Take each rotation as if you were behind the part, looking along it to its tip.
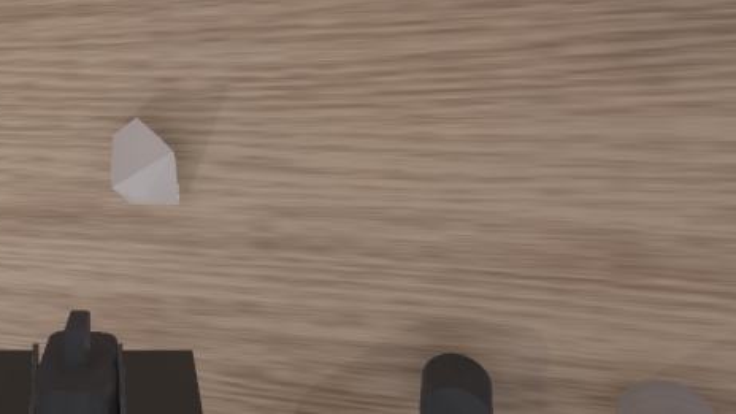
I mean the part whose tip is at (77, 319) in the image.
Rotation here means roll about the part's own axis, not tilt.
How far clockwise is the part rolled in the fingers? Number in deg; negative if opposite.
-7
